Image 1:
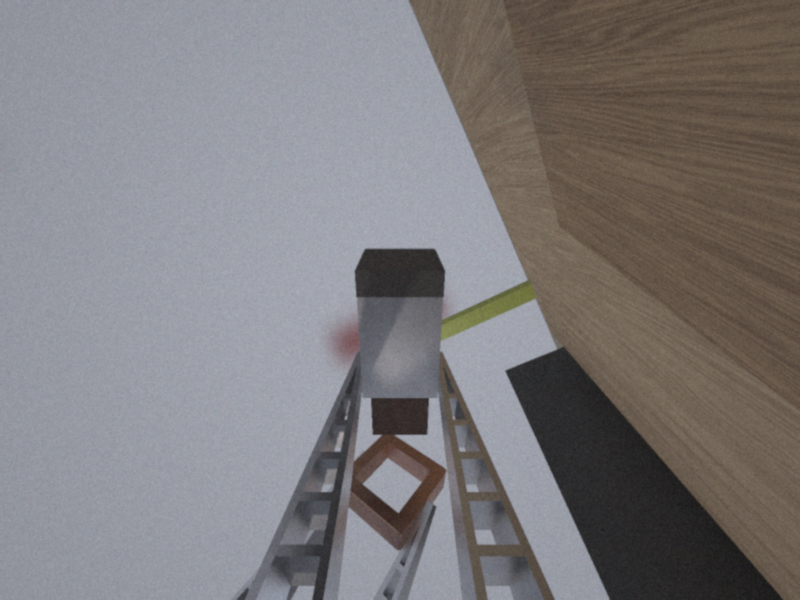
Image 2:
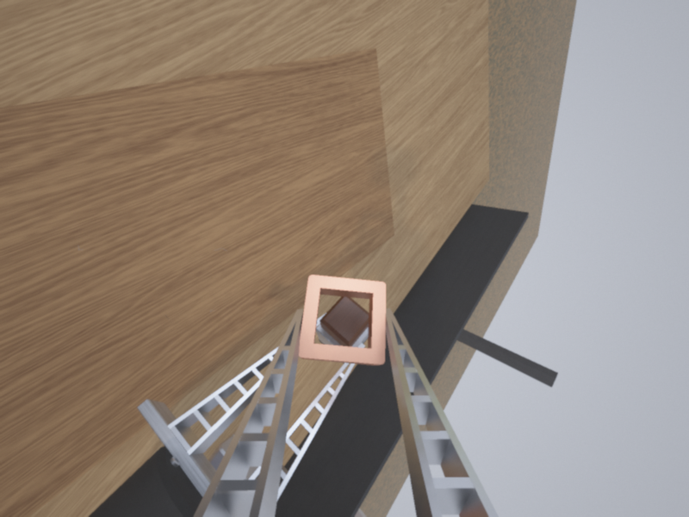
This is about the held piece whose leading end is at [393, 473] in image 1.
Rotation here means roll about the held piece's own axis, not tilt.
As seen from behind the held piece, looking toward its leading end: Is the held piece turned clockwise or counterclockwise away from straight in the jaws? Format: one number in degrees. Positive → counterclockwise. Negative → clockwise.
-4.8
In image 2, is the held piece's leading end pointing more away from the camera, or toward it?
Away
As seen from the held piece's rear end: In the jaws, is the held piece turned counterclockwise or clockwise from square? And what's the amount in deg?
Clockwise, 4.8°
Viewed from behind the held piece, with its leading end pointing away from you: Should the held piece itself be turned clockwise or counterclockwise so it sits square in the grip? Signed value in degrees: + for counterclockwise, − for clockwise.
+4.8
